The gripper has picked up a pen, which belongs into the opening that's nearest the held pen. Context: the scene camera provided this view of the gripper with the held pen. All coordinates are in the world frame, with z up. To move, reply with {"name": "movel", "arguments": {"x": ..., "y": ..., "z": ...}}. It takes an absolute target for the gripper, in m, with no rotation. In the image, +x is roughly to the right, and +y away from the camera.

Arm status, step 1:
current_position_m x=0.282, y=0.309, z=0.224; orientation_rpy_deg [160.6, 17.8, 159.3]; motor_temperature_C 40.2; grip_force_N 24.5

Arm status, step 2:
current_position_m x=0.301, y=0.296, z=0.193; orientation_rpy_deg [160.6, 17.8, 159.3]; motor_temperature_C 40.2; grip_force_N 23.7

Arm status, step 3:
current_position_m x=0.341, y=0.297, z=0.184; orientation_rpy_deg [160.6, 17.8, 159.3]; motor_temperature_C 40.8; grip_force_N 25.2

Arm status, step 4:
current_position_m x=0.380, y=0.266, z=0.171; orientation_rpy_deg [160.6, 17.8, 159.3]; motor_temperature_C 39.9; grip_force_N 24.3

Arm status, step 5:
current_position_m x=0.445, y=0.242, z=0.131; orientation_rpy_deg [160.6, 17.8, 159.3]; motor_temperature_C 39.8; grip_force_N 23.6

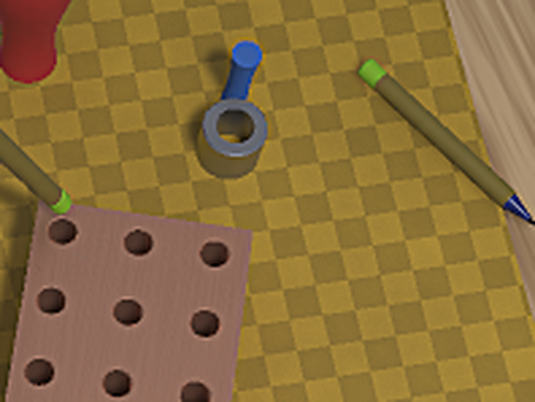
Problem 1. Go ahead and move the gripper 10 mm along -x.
{"name": "movel", "arguments": {"x": 0.435, "y": 0.242, "z": 0.131}}
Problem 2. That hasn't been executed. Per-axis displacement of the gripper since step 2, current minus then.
x=0.144, y=-0.054, z=-0.062
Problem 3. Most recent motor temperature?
39.8 C
